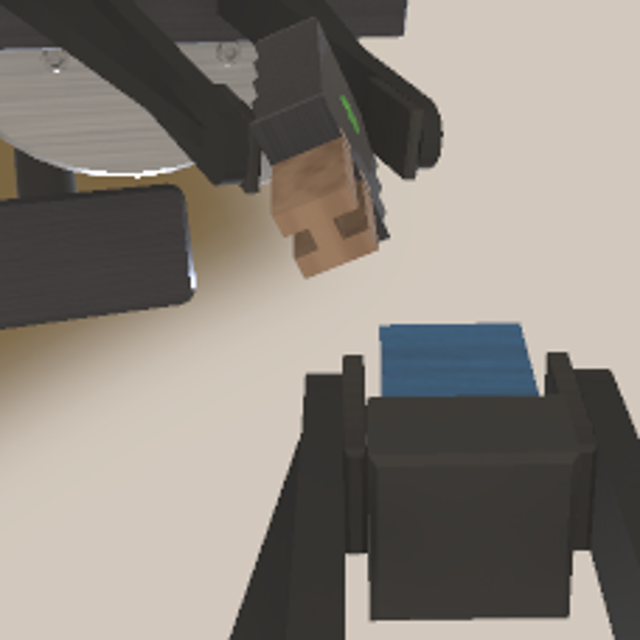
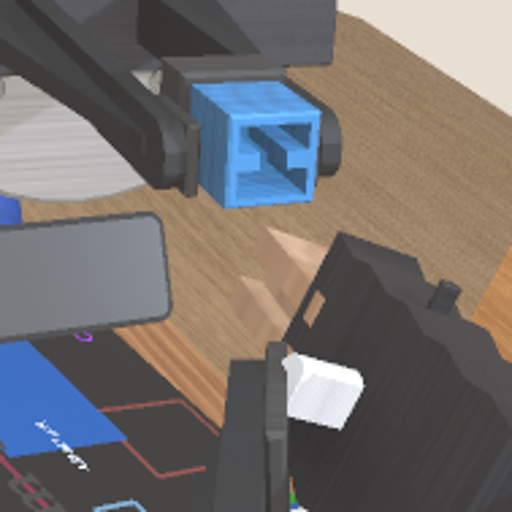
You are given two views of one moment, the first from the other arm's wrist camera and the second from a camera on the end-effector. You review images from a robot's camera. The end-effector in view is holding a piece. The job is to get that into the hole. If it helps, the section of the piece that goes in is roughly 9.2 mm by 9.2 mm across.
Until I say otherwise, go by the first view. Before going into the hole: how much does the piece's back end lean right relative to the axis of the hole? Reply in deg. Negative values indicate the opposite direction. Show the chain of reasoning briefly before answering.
Tip at [325, 234]
30 mm back along its center line: [318, 131]
If it were straight, that would be at [327, 141]
The difference has a component of 8.7 px left
At about 7.53 px/mm, that's 8.7 / 7.53 = 1.2 mm
Its back end leans asin(1.2 / 30) = 2° that way, so its tip points right
Answer: -2
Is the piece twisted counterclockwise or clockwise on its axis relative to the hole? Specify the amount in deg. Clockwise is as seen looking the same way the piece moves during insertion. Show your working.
Across its tip, its midline runs from [290, 248] to [361, 219]
Matched to the hole, that would run from [286, 235] to [364, 232]
So it's rolled about 22° clockwise
Answer: 22 degrees clockwise
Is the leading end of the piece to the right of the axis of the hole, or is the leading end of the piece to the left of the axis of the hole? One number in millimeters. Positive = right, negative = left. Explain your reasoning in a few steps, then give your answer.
Tip at [325, 234], hole at [448, 382]
Gap along the axis ≈ 29.8 mm
Pushed straight in, it lands at [322, 366]
Its miss has a component of 124.3 px left
Scale that way ≈ 10.89 px/mm
Offset = 124.3 / 10.89 = 11.4 mm
Answer: -11.4
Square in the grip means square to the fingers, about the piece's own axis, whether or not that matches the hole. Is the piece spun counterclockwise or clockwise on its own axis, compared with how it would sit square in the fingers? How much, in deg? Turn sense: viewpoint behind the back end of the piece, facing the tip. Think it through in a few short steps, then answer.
Across its tip, its midline runs from [290, 248] to [361, 219]
Square in the fingers, that would run from [286, 231] to [364, 236]
So it's rolled about 29° clockwise
Answer: 29 degrees clockwise
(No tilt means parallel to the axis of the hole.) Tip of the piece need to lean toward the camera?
Yes
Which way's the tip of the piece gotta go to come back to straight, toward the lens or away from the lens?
Toward
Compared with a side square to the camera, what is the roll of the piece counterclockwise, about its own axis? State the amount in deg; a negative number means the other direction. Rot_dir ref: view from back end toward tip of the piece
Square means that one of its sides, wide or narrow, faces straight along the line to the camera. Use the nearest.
-20
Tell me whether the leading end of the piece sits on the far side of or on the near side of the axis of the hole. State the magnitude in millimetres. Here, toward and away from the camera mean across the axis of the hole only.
2.4 mm to the near side
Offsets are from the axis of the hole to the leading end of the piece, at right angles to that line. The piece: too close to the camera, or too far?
Too close
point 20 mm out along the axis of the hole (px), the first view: [434, 285]
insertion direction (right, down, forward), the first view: [0.00, 0.42, -0.91]
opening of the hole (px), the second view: [273, 161]
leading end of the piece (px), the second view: [280, 274]
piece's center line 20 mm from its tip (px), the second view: [355, 368]
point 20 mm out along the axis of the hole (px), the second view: [340, 216]
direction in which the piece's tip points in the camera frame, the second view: [-0.37, -0.44, 0.82]
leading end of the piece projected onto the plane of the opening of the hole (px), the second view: [188, 180]
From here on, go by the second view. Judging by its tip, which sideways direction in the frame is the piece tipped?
Right
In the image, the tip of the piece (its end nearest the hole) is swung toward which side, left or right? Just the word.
right
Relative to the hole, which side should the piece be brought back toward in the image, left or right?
Right
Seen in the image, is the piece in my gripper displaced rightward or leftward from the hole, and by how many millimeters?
Leftward, 11.6 mm
